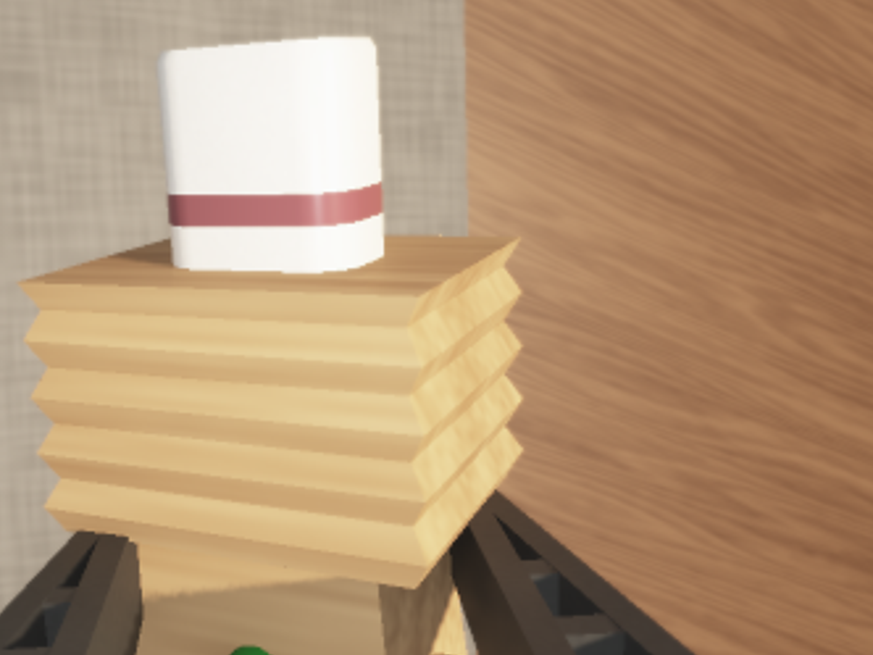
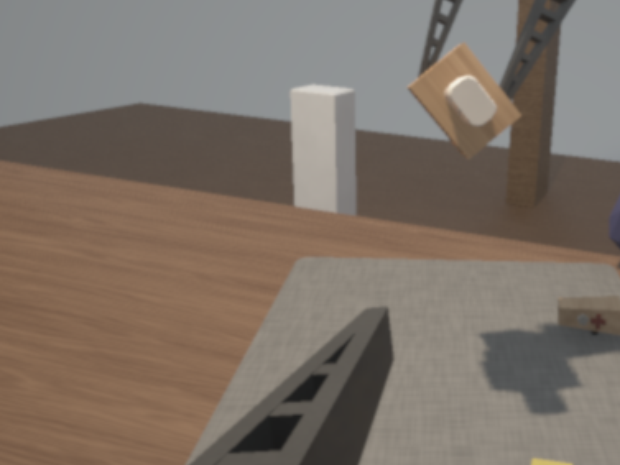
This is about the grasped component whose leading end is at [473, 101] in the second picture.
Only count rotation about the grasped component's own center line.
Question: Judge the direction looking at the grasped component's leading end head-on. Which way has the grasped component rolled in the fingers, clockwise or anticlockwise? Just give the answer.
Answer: Clockwise
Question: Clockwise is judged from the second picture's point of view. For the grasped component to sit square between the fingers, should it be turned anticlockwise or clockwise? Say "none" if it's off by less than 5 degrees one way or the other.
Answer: Anticlockwise
